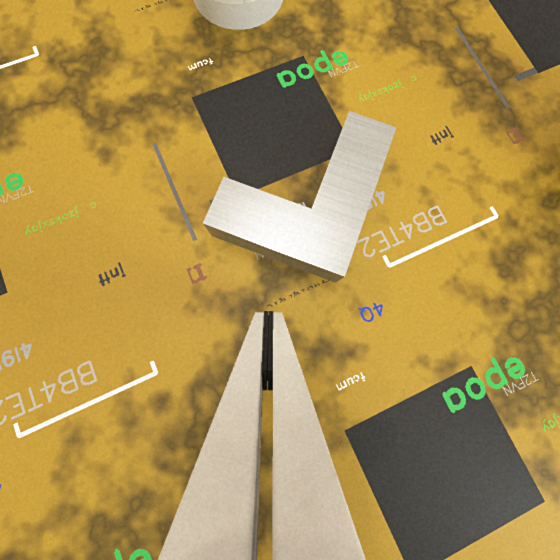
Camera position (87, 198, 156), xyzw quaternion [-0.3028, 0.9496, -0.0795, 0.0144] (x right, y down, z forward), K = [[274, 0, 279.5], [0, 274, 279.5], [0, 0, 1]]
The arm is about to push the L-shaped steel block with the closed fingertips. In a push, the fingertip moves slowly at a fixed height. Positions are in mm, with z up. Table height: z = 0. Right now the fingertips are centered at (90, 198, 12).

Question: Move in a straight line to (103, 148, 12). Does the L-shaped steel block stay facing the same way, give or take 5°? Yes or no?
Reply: Yes

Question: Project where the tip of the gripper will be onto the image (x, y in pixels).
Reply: (303, 233)

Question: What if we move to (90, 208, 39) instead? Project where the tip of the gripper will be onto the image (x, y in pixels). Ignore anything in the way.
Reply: (253, 340)
